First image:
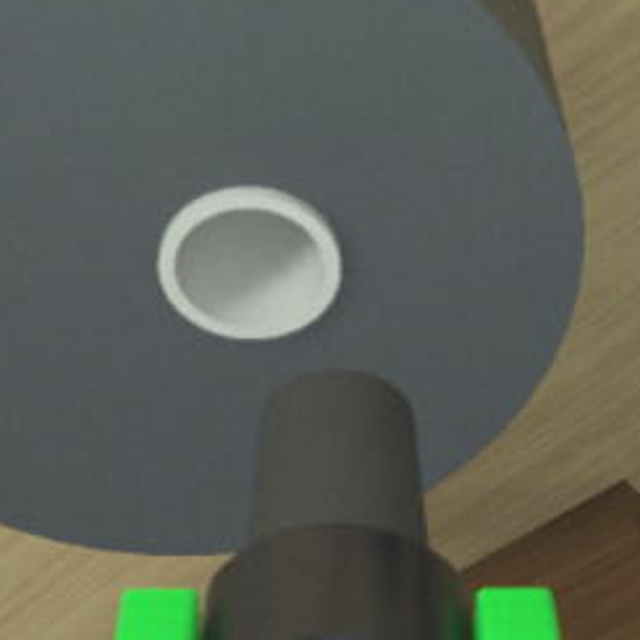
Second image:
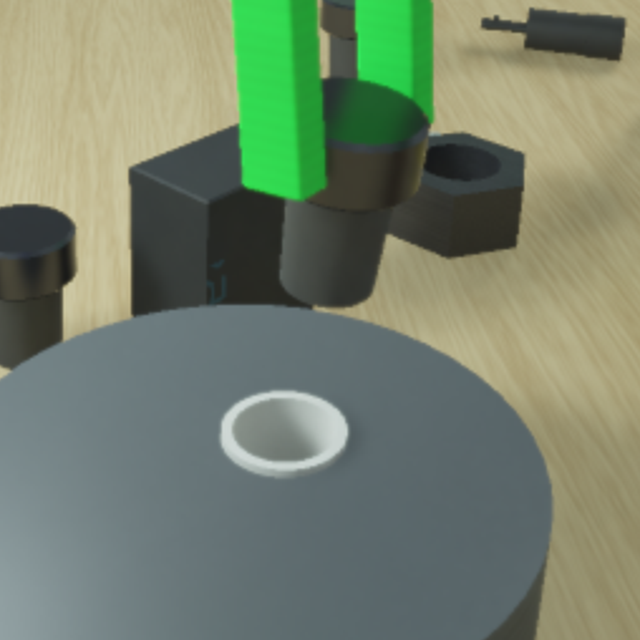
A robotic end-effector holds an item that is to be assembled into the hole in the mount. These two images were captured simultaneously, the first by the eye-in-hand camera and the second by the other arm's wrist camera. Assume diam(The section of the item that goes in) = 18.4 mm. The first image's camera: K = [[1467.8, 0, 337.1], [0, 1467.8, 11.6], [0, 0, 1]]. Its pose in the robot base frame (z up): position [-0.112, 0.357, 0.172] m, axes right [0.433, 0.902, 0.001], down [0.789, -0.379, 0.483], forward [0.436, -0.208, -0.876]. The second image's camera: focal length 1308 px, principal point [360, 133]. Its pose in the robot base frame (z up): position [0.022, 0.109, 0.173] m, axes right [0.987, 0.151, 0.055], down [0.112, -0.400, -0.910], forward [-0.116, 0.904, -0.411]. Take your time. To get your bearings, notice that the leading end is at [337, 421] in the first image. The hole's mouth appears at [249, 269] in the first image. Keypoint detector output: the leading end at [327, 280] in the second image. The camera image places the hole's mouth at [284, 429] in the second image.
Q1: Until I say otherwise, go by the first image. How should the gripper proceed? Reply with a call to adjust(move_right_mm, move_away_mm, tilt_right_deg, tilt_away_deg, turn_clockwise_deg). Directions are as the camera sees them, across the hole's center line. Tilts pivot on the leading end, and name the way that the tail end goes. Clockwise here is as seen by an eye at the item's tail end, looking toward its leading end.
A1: adjust(-10.8, 0.3, 0, -6, 0)
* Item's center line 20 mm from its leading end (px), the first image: [337, 585]
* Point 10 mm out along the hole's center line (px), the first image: [245, 322]
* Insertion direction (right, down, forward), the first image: [0.00, -0.48, 0.88]
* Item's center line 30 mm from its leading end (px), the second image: [350, 131]
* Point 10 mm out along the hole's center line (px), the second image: [286, 382]
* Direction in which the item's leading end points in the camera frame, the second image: [-0.14, 0.88, 0.46]
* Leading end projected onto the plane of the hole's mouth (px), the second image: [320, 401]
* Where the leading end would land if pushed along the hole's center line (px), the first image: [336, 270]
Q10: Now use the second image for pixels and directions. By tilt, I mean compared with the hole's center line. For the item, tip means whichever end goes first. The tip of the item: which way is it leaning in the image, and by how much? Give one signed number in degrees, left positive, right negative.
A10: 5°
